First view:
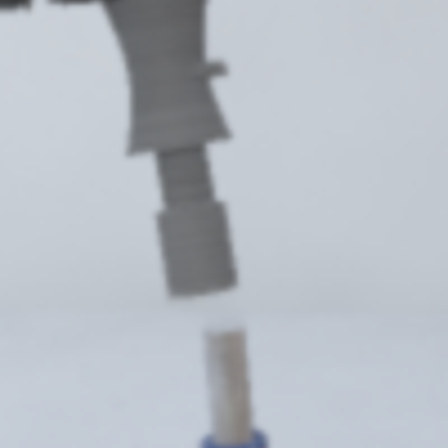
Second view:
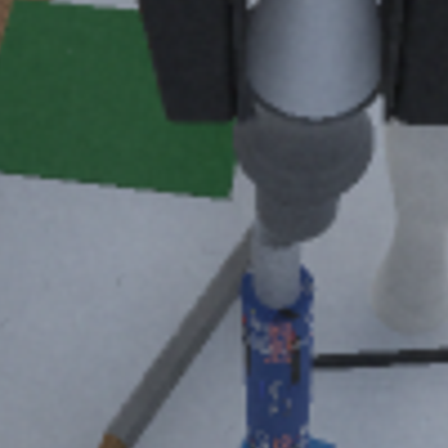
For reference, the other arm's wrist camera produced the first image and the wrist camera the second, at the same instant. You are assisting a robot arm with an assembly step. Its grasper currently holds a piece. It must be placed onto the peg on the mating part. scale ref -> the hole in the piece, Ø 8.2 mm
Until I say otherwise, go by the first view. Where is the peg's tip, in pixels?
(223, 326)

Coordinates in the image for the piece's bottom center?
(203, 291)

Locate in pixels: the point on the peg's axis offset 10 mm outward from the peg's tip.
(217, 270)

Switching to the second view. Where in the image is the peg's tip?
(276, 227)

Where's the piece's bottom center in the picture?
(296, 202)

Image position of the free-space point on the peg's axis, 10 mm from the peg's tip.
(276, 194)

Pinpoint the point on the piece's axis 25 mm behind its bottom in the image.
(303, 138)

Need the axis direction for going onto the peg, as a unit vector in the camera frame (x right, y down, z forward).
[0.02, 0.45, 0.89]

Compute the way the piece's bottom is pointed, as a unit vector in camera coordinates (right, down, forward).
[-0.01, 0.30, 0.95]

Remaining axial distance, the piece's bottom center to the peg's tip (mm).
7 mm

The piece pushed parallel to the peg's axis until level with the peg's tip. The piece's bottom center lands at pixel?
(296, 225)

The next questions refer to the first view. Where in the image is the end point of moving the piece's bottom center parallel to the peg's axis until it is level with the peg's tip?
(207, 329)

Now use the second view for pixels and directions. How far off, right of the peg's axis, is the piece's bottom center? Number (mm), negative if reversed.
+3

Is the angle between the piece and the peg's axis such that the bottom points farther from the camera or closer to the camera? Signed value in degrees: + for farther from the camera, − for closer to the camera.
+9

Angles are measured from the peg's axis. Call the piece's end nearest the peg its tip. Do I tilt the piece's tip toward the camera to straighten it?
Yes.

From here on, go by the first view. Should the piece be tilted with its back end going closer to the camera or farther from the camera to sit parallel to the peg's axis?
closer

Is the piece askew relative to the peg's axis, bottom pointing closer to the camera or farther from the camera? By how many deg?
9° closer

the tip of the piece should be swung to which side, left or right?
left
